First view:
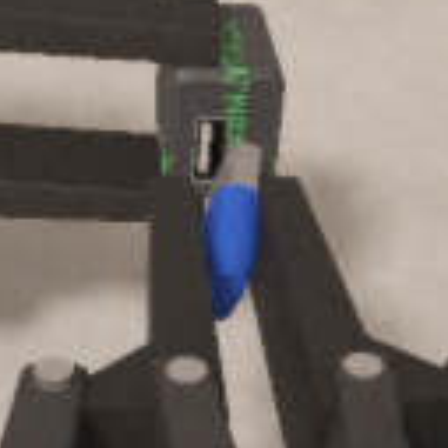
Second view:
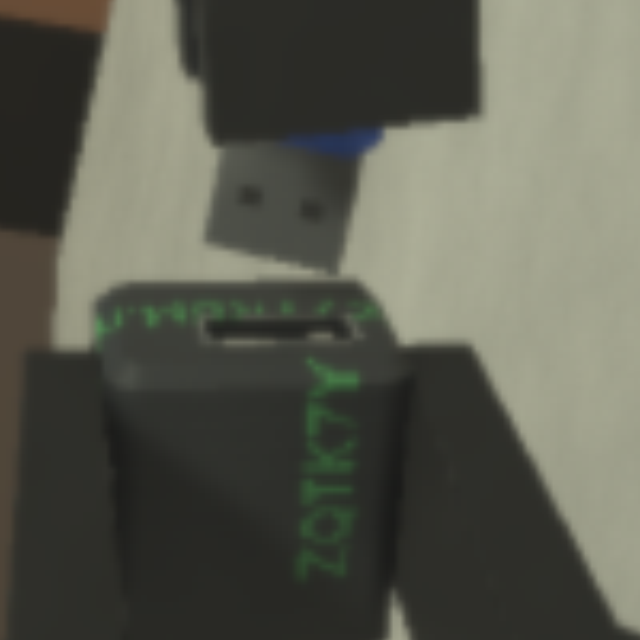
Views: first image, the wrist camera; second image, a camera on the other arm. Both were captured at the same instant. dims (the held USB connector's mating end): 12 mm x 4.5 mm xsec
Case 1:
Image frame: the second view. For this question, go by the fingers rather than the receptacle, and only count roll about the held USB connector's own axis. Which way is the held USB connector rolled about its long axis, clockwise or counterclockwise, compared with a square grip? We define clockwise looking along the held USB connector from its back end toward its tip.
clockwise
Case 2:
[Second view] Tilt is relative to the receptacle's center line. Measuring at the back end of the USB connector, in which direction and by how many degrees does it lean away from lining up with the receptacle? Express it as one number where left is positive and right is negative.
-8.1°
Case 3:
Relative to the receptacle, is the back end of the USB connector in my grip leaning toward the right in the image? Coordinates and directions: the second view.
Yes
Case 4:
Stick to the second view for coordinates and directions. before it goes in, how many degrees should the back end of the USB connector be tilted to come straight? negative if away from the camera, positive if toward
-8.6°
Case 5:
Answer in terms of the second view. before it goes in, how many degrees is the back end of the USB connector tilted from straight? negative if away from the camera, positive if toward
+8.6°
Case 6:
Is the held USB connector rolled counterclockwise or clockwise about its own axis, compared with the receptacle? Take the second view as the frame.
clockwise
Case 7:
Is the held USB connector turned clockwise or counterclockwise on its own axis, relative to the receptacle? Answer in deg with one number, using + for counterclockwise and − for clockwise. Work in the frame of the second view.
-18.0
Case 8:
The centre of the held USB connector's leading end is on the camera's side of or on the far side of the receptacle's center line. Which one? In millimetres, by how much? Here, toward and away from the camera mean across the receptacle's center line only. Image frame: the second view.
far side, 3.6 mm
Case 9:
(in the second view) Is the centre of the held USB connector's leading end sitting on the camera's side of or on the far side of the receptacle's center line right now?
far side
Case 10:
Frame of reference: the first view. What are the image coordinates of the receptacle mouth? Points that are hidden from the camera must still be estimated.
(210, 150)
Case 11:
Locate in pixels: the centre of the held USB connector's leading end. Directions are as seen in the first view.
(235, 167)
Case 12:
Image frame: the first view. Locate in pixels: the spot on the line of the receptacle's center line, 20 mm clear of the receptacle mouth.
(221, 215)
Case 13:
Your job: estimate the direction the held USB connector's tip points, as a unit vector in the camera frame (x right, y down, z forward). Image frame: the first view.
[0.15, -0.46, 0.88]
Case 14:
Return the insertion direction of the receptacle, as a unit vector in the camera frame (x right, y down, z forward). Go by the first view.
[-0.03, -0.36, 0.93]
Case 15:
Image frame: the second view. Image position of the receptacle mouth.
(278, 329)
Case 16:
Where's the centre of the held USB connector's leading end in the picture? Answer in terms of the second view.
(273, 248)
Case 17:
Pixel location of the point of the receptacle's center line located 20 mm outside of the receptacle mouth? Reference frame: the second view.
(288, 106)
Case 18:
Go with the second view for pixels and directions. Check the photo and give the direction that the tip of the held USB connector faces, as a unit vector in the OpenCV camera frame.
[-0.12, 0.92, 0.38]
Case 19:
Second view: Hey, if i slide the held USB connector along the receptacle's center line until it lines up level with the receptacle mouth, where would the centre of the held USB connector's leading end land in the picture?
(270, 311)
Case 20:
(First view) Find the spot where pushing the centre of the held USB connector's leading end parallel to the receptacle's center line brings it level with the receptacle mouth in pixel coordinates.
(231, 149)
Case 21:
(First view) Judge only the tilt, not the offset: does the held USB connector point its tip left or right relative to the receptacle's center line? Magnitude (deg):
right, 11.0 degrees
